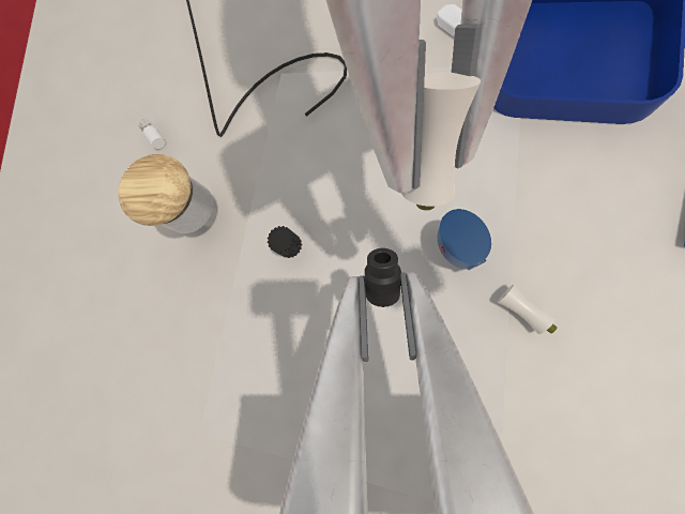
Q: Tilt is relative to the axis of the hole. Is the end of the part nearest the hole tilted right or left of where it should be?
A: left
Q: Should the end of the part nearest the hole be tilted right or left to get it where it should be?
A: right
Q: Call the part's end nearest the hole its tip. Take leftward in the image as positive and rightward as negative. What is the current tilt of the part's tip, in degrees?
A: 2.7°
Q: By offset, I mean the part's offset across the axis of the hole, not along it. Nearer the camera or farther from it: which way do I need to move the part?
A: Farther from it.
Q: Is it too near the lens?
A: Yes
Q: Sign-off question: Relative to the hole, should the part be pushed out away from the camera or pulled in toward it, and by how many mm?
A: Out away from the camera, 4.4 mm
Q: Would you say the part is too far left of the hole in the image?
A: No
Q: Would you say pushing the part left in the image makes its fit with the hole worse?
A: No
